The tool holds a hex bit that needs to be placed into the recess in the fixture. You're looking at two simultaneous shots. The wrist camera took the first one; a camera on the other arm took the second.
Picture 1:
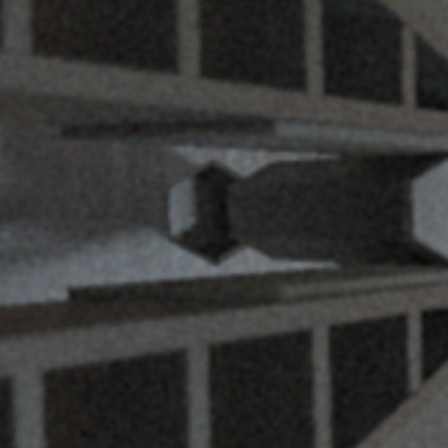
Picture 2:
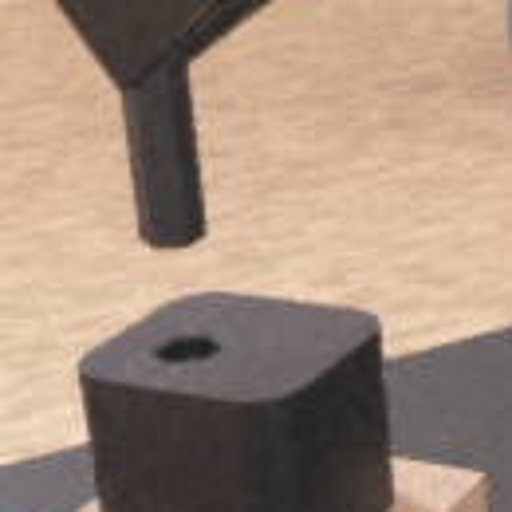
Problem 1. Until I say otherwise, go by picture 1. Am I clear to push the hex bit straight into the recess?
Yes. It's lined up and straight, so push it straight in.
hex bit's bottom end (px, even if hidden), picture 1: [269, 211]
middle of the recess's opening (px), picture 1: [214, 212]
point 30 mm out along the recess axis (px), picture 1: [328, 209]
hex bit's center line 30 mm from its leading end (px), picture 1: [405, 209]
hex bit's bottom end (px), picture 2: [174, 241]
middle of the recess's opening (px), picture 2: [188, 347]
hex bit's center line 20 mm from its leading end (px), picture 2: [156, 96]
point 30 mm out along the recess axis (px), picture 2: [161, 138]
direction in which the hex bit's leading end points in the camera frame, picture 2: [0.09, 0.92, 0.37]
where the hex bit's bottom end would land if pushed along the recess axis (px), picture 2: [188, 347]
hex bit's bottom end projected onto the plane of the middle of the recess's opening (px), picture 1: [215, 212]
